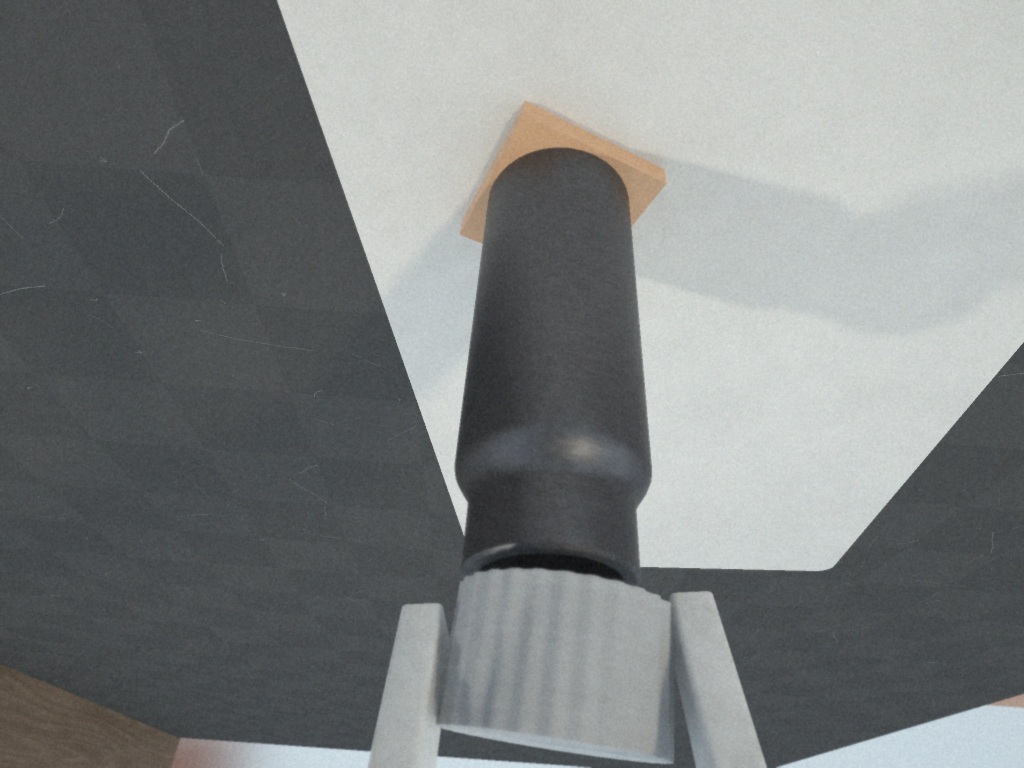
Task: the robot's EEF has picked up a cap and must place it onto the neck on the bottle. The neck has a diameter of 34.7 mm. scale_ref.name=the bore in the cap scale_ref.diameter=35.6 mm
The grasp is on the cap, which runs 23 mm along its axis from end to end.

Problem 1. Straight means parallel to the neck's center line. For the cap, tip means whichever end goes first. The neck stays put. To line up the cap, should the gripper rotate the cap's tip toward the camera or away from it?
Rotate the tip 5° away from the camera.
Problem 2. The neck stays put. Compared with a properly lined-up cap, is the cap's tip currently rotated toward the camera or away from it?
The tip is rotated 5° toward the camera.
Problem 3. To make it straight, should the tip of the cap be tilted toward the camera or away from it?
The tip should be tilted 5° away from the camera.
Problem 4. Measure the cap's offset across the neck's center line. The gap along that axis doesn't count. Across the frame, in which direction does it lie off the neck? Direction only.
right
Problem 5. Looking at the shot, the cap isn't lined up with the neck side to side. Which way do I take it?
Left
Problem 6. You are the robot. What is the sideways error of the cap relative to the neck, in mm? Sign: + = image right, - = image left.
+2.9 mm
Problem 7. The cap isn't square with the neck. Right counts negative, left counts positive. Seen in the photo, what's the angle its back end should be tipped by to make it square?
-5°
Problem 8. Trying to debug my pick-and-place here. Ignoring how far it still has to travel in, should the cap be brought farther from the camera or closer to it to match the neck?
Farther
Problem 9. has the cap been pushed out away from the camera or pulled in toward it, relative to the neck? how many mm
pulled in toward the camera, 3.3 mm
